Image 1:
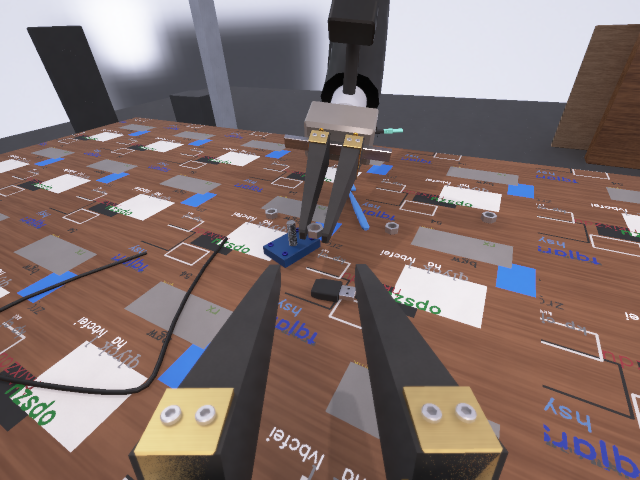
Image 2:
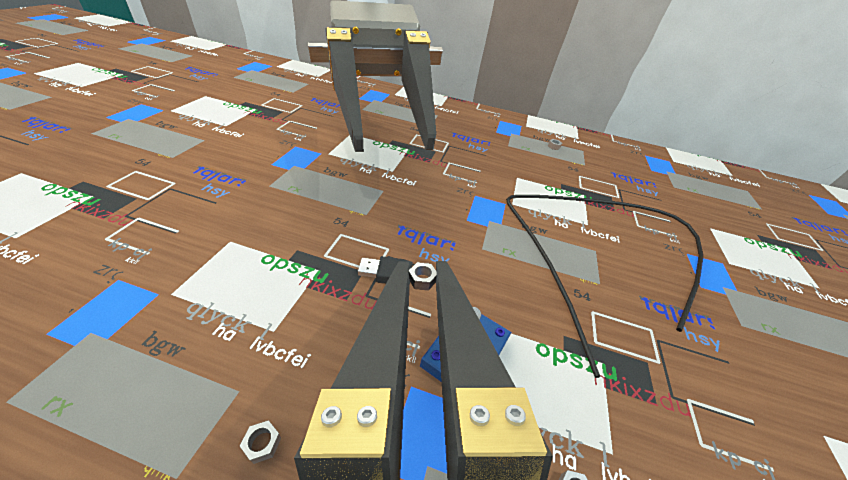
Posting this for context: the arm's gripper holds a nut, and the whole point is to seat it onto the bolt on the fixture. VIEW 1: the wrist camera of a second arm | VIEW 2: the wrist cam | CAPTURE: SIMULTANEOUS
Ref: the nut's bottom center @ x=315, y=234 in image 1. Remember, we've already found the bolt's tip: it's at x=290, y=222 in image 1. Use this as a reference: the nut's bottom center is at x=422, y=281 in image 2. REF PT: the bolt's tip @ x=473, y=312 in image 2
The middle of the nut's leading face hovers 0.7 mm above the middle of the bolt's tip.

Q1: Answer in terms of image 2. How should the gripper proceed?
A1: Tilt the nut's upper end 3.2 deg right and 2.2 deg closer to the camera, pivoting on its bottom. Move the nut 29.4 mm right and 9.8 mm closer to the camera. Then slide it straight on.
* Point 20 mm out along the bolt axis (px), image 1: x=288, y=202
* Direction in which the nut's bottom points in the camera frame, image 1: [0.01, 0.78, 0.62]
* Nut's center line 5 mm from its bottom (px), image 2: x=423, y=274
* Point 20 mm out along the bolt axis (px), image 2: x=483, y=287
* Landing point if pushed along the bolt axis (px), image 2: x=422, y=281
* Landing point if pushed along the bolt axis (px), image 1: x=315, y=234
